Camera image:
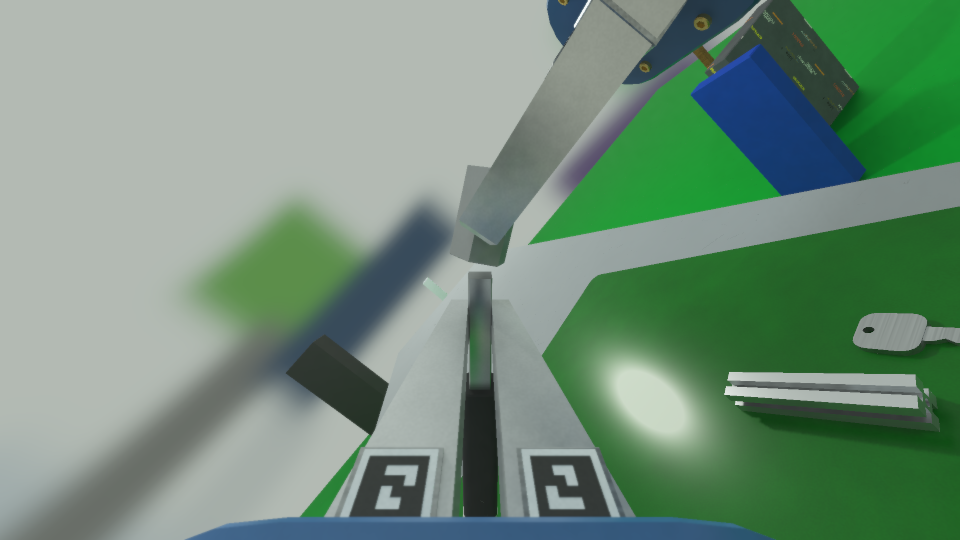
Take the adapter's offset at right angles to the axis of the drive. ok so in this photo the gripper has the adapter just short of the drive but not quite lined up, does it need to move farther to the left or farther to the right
farther to the right
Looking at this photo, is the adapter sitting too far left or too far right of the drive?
It's sitting too far left.
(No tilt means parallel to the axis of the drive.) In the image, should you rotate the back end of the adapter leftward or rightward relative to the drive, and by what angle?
Leftward, 12.7°
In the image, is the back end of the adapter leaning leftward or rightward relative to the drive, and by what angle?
Rightward, 12.7°
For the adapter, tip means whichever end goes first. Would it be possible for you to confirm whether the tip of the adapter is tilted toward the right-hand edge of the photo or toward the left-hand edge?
It is tilted toward the left-hand edge.
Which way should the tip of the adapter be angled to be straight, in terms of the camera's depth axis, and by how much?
Away from the camera, 5.5°
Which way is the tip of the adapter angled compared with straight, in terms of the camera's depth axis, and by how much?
Toward the camera, 5.5°
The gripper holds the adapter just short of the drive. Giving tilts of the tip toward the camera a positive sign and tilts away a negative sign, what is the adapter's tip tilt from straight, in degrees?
+5.5°
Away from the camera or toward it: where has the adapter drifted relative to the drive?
Away from it
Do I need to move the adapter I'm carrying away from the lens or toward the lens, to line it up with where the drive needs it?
I need to move it toward the lens.
